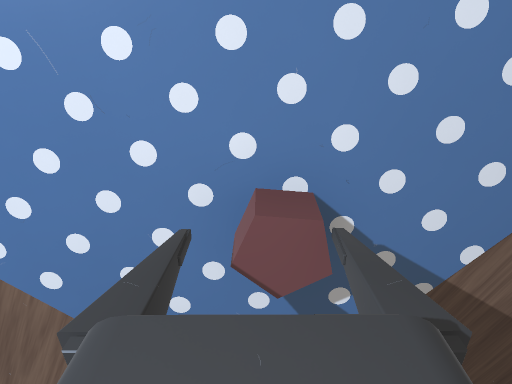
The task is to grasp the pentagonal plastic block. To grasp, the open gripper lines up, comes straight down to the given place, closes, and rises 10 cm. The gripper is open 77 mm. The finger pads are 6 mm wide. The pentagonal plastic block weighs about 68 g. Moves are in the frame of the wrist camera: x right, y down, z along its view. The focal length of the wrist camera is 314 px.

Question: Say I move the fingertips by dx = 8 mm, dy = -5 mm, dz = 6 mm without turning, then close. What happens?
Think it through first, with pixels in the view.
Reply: Open fingertips: (207, 223) and (343, 222)
Their height above the table: 21 mm
Way in: clear.
The fingers overlap it by 13 mm from their tips.
Width at the pads: 43 mm
Once gripped, the pads press on it about 20° from head-on.
Weight: about 68 g
Center of mass: (281, 239), 14 mm horizontally from the middle of where it's gripped
The pads can hold that.
Answer: It's held firmly, and lifts cleanly.

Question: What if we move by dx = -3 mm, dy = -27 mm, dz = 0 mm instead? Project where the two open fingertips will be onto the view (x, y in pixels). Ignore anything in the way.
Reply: (186, 184) and (326, 182)

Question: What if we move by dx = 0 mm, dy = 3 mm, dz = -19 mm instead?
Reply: (183, 244) and (340, 243)
